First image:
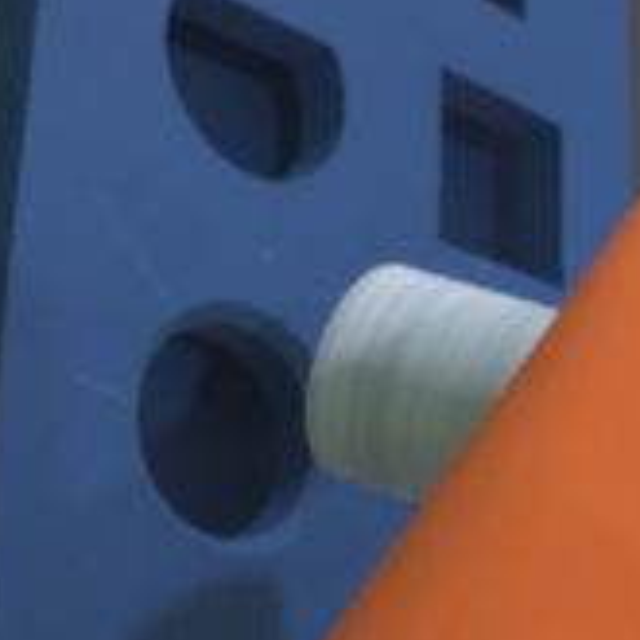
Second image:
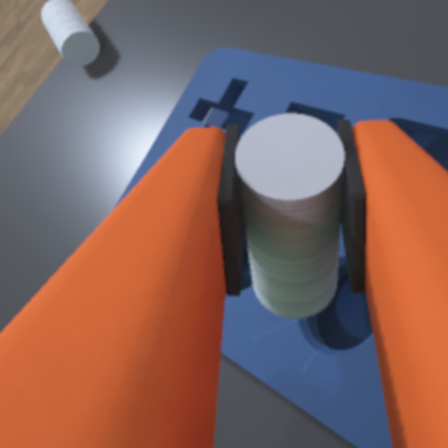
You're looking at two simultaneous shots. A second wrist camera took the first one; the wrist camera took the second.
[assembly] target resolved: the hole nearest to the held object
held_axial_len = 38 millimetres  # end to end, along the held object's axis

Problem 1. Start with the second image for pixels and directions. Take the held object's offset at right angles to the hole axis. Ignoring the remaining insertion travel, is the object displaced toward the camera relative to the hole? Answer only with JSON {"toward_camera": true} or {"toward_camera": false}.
{"toward_camera": false}
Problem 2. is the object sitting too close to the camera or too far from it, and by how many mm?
too far from the camera, 1 mm
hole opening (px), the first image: (240, 426)
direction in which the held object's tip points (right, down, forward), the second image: [0.08, 0.66, 0.75]
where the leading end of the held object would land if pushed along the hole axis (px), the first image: (236, 407)
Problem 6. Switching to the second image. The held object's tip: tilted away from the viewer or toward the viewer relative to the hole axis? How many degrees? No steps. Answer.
away, 21.4°
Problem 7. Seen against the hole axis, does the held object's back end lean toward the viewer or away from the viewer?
toward
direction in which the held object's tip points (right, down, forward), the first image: [-0.90, -0.25, 0.35]
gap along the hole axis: 15 mm
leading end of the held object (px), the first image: (369, 370)
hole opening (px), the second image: (340, 303)
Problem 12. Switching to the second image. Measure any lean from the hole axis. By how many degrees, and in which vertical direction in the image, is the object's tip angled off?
22.6° down
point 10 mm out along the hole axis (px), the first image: (328, 403)
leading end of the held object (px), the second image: (294, 278)
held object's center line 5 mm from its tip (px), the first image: (429, 389)
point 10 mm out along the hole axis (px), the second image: (315, 287)
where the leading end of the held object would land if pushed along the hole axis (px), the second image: (333, 303)
